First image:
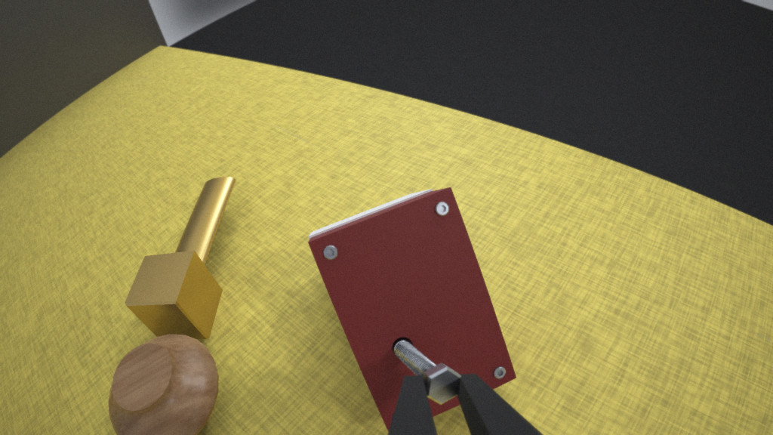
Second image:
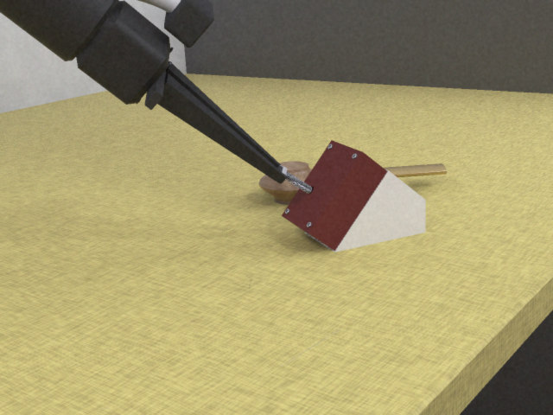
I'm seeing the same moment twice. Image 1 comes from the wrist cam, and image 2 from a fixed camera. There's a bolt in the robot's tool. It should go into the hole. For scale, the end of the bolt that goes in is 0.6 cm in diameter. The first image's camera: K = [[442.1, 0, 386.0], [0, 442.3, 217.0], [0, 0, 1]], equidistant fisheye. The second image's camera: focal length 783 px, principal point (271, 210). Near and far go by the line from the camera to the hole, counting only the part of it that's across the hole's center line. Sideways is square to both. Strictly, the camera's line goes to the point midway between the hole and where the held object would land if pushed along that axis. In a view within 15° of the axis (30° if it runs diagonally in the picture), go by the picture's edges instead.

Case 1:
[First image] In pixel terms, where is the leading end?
(402, 348)
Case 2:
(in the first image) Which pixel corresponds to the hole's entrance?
(402, 347)
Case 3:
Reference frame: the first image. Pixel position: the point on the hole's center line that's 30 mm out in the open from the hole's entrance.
(422, 379)
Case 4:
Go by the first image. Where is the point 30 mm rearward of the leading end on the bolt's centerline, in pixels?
(438, 380)
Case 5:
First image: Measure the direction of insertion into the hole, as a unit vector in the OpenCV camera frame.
[-0.14, -0.01, 0.99]
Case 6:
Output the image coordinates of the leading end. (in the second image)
(309, 190)
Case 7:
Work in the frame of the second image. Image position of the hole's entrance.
(310, 190)
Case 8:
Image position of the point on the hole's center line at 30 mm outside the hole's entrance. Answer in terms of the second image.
(282, 170)
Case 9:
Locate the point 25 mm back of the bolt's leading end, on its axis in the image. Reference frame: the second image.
(287, 176)
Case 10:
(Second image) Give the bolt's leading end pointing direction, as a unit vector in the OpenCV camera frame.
[0.70, 0.40, 0.60]
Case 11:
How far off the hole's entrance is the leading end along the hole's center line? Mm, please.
1 mm
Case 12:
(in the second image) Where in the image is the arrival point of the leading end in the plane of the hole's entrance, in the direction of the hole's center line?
(309, 190)
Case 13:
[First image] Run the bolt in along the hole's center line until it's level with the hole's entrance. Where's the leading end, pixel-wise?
(402, 348)
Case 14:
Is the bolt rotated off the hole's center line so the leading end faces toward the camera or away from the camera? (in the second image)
Away
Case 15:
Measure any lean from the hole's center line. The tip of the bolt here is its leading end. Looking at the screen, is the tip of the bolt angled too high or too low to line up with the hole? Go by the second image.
Too high
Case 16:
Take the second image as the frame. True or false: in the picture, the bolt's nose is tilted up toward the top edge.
True
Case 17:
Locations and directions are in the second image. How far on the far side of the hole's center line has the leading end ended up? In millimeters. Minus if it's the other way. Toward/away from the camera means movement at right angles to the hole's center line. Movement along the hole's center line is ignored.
0
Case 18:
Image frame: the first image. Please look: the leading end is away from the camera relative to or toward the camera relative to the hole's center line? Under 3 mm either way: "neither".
neither
